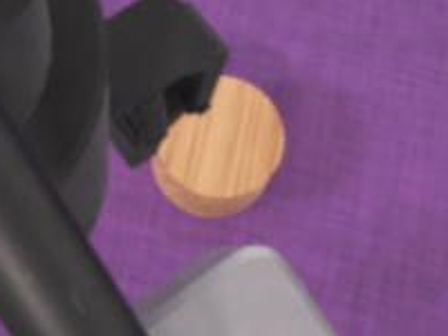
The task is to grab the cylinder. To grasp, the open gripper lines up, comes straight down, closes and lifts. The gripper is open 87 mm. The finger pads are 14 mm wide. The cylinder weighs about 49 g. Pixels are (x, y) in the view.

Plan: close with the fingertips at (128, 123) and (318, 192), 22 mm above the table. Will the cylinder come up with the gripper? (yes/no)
yes
